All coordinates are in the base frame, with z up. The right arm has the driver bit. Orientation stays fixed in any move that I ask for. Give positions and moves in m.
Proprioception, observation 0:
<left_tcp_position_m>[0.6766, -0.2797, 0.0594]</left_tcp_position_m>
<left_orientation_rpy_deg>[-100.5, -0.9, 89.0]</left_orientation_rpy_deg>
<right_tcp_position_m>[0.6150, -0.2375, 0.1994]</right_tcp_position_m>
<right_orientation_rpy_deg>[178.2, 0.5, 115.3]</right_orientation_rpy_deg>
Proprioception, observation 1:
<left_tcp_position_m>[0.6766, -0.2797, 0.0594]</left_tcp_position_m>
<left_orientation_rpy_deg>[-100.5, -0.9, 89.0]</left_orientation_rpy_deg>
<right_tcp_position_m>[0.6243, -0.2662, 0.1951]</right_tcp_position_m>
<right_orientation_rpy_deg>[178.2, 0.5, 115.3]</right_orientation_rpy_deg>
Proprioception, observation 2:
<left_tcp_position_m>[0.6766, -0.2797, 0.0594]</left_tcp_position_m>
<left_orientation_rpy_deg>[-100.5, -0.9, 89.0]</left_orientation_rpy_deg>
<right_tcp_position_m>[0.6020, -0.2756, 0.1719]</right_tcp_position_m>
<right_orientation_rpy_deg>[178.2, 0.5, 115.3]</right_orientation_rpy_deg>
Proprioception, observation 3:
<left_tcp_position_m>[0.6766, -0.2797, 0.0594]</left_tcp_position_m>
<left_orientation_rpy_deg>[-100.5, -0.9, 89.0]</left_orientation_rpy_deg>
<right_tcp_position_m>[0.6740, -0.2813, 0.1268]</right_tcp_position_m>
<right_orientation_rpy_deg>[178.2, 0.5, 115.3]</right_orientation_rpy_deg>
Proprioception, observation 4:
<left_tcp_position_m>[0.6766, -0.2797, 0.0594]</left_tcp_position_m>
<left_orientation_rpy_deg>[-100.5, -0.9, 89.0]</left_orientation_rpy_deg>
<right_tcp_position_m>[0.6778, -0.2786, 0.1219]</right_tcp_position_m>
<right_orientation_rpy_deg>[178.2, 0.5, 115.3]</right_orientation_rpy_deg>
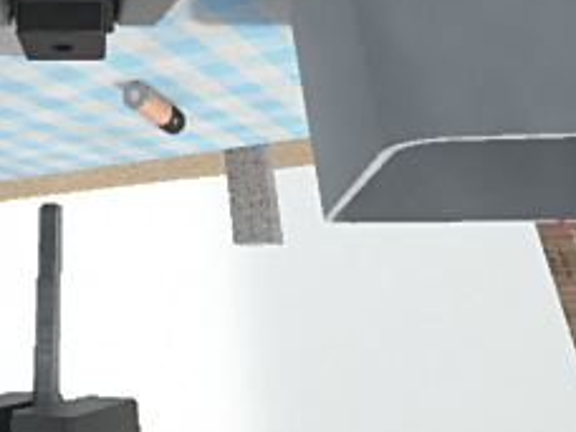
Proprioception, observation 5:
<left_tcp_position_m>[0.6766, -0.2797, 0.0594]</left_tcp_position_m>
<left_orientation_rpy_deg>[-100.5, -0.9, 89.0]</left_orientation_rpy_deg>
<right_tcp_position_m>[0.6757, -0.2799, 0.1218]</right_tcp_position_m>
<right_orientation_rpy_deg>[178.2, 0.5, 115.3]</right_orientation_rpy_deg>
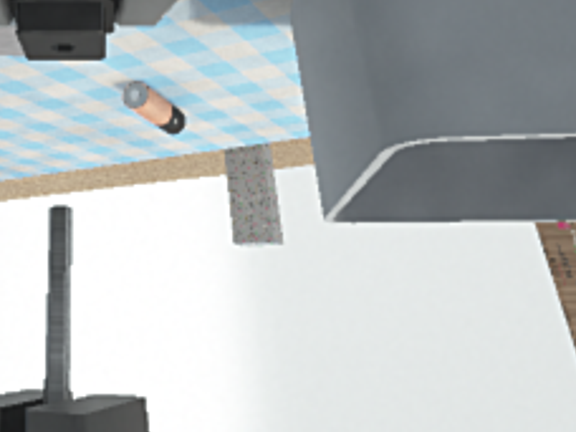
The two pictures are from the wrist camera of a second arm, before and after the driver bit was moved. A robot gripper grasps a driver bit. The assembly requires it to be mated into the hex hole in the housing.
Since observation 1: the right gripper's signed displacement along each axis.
[0.0514, -0.0137, -0.0733]
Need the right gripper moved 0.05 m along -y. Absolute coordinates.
[0.6757, -0.3299, 0.1218]
